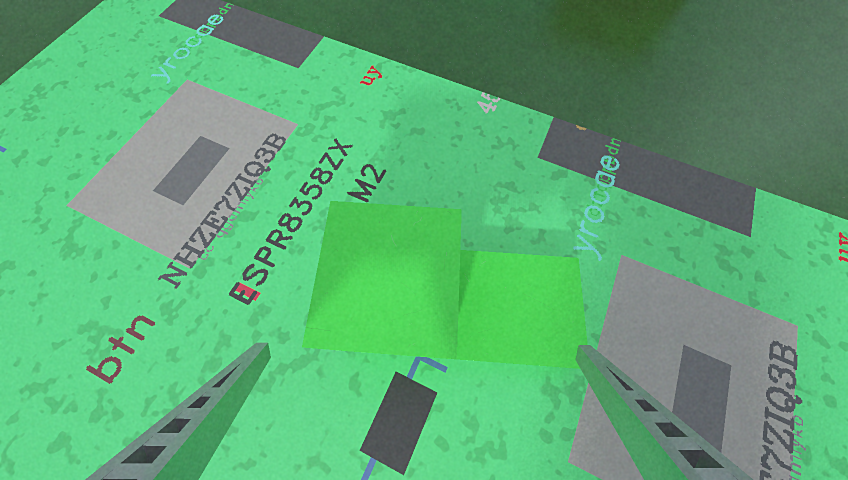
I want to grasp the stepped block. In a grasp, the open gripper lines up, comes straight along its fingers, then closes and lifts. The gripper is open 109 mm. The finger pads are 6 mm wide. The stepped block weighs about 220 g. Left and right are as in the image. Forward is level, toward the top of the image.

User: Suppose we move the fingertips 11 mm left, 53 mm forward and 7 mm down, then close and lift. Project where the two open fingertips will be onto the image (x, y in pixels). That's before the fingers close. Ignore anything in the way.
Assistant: (272, 221) and (524, 223)

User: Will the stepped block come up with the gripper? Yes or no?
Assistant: Yes
